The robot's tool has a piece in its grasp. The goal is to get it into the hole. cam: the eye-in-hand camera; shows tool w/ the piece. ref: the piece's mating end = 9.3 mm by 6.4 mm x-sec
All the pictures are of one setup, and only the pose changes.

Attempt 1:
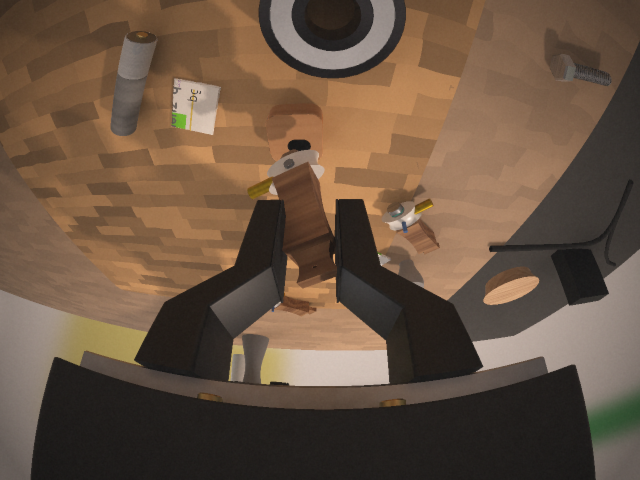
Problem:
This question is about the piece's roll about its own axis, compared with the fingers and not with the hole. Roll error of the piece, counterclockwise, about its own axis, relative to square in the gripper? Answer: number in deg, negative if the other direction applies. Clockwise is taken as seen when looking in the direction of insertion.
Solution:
+20
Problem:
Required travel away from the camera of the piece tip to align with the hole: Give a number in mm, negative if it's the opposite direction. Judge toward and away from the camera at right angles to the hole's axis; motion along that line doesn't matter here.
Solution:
0
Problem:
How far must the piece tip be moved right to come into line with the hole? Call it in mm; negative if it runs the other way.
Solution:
+3

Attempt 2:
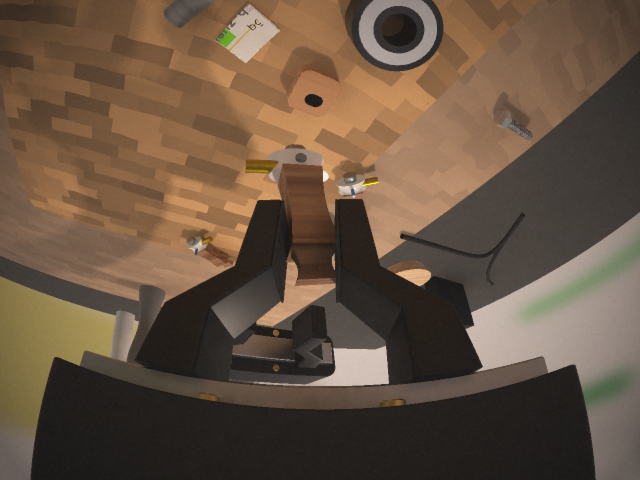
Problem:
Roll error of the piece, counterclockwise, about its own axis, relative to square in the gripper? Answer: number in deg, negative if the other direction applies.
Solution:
-16
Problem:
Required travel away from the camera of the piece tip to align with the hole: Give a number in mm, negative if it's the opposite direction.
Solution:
+3
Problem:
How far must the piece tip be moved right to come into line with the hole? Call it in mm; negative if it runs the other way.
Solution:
+10

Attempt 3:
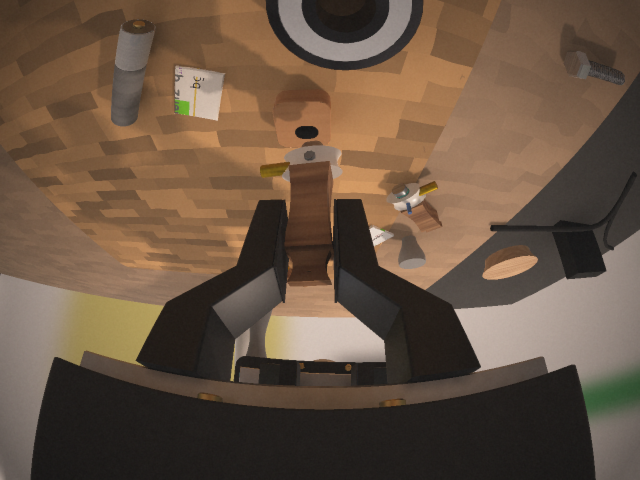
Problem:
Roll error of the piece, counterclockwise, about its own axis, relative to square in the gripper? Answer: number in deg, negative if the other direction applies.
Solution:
+7
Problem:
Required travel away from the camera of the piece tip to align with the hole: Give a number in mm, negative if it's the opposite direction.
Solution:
+1
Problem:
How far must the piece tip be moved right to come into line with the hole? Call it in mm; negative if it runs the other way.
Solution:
-3

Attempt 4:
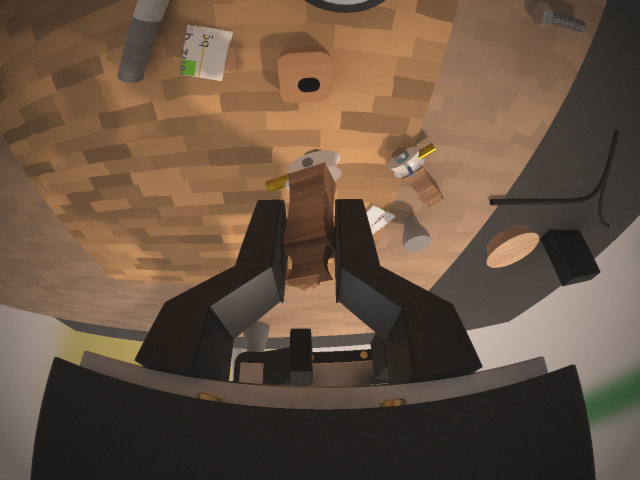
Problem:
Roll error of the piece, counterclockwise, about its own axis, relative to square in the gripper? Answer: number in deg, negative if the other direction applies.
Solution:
+21
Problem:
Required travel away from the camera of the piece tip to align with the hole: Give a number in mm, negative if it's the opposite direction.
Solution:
-21

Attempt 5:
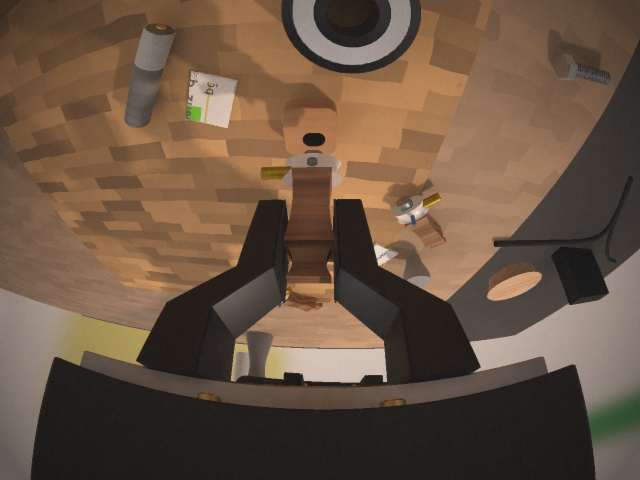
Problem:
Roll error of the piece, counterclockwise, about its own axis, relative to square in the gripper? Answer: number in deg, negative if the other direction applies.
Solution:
0
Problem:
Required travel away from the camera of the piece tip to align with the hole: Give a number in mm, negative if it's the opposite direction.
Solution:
0
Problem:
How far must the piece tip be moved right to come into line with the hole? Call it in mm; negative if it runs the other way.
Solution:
0

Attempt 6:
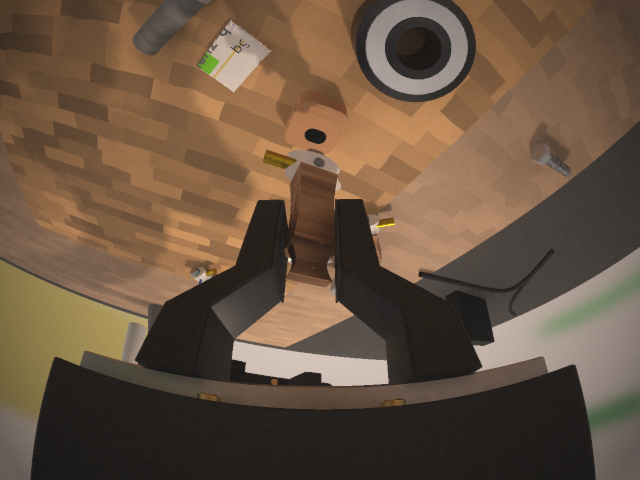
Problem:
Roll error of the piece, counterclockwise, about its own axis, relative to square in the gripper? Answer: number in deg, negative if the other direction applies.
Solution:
-25
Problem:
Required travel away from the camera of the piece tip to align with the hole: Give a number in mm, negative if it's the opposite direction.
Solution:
0
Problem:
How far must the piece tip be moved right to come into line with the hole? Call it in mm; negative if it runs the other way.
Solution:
0

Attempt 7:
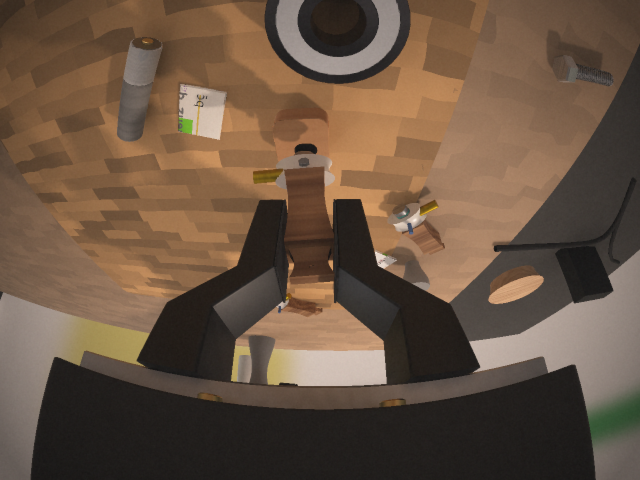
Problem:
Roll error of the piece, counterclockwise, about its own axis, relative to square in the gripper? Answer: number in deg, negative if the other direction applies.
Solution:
0
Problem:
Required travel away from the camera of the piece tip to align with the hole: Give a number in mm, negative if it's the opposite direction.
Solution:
+2
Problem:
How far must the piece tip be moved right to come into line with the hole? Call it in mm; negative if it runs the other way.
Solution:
+1

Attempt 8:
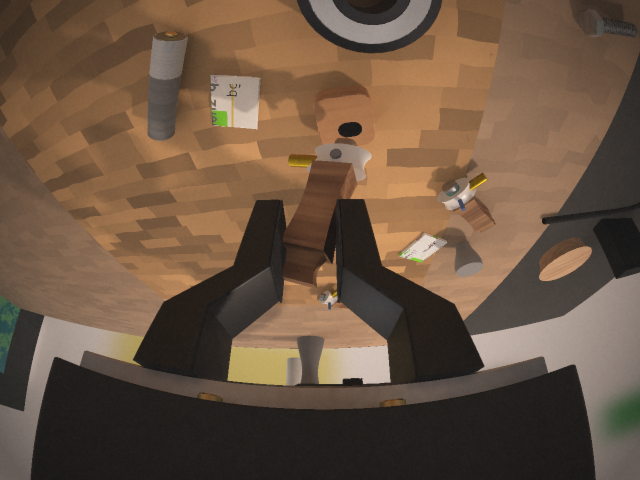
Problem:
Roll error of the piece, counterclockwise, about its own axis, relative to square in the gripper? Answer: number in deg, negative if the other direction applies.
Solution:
+14
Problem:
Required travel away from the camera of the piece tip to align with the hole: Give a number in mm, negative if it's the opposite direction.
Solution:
+1
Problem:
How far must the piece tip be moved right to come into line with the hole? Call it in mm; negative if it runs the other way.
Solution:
+2
